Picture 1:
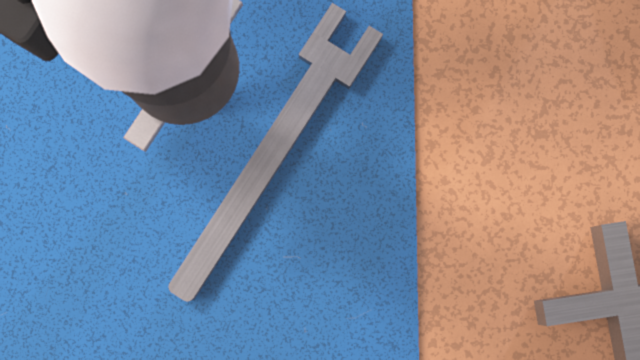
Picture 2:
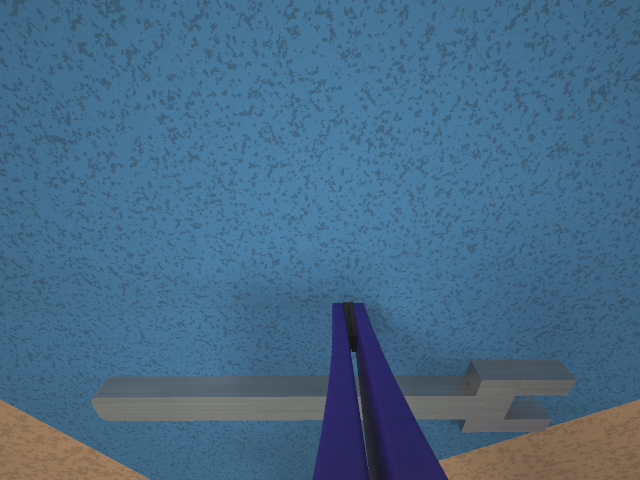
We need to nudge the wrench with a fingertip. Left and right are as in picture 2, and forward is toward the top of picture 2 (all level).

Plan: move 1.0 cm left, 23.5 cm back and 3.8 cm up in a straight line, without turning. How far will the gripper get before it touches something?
All the way
